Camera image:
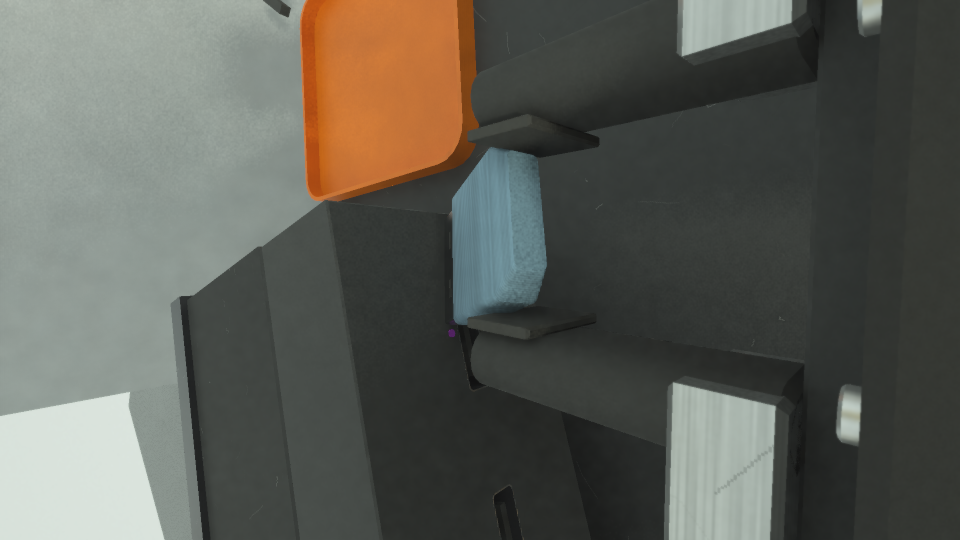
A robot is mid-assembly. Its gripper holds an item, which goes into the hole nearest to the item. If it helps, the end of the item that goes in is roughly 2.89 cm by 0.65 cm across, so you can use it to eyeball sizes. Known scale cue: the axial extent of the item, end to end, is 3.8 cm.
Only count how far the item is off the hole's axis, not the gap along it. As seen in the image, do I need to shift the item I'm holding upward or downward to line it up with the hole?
downward
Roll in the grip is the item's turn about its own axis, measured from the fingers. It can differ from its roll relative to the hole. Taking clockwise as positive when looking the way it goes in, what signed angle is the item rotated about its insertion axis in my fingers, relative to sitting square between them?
7°
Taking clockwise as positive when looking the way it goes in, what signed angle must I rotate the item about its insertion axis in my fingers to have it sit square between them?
-7°
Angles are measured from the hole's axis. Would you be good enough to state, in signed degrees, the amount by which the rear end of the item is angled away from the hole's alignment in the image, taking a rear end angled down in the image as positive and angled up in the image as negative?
-7°
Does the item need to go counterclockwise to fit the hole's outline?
Yes
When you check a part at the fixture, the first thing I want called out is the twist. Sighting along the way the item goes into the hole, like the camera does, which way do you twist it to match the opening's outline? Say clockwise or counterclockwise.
counterclockwise
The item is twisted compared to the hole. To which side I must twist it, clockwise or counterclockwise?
Counterclockwise
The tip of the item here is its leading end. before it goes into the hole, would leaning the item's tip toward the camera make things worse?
no
